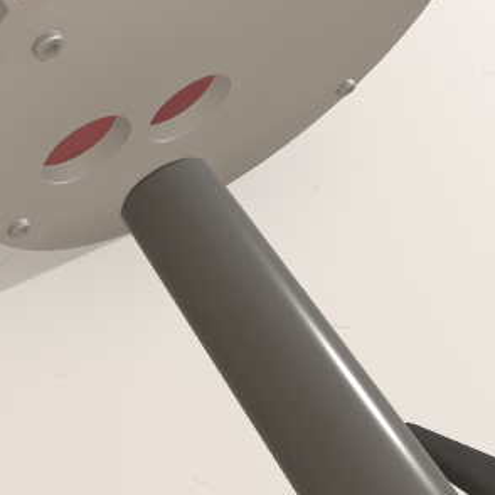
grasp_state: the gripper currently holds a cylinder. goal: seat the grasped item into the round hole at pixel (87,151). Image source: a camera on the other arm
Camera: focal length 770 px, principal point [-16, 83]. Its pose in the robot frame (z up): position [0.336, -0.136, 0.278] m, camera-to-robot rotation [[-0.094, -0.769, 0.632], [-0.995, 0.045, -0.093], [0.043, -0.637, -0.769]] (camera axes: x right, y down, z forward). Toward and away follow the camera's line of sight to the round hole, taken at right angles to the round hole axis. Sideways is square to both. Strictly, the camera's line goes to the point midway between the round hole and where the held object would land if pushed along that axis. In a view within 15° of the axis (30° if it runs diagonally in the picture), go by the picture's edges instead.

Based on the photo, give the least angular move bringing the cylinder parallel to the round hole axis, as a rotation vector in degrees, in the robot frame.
[0, 0, 2]
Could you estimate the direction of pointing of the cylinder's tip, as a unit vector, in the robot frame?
[0.95, 0.32, -0.01]
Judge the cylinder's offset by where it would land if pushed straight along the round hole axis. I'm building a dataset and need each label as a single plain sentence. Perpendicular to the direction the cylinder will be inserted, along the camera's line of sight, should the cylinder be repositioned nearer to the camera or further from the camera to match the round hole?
It should be repositioned further from the camera.
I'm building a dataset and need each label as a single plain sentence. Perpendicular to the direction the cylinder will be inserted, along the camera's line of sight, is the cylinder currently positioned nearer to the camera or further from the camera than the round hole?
It is positioned nearer to the camera.
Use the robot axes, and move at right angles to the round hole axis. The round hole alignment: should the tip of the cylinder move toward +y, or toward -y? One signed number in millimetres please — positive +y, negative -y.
3.5
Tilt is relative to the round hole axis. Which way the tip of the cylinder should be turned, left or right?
It should be turned to the left.
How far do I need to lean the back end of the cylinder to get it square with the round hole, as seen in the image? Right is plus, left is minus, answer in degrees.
2°
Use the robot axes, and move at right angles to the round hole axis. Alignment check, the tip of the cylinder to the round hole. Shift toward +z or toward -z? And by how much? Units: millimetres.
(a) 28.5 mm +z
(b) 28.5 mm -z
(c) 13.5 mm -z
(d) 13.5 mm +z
c
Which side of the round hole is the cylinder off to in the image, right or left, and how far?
Right, 9.7 mm
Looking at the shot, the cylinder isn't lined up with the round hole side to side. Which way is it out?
Right
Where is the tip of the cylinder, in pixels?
[161, 186]
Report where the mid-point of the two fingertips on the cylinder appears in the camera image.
[344, 469]
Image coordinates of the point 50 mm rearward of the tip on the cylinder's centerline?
[303, 390]
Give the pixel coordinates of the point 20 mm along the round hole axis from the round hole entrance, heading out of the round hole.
[129, 212]
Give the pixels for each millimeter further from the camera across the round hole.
1.7
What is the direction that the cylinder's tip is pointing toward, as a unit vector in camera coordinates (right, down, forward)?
[-0.41, -0.71, 0.58]
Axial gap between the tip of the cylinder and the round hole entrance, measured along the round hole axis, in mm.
22.9 mm
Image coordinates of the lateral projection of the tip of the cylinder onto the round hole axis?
[136, 222]
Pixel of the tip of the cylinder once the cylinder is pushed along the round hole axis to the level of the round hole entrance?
[108, 114]
